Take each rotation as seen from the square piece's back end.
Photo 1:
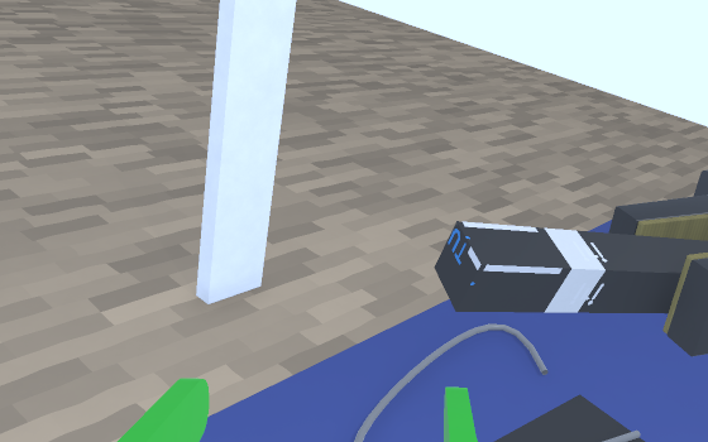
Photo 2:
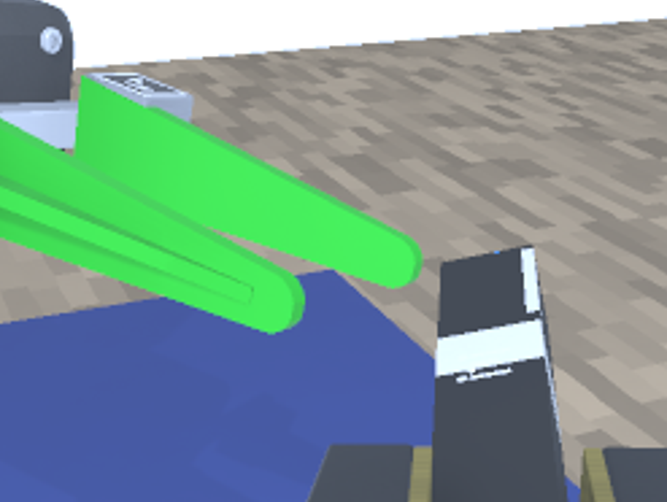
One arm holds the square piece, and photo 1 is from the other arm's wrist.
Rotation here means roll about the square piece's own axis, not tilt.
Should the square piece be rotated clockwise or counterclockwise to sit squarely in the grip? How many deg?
13° clockwise
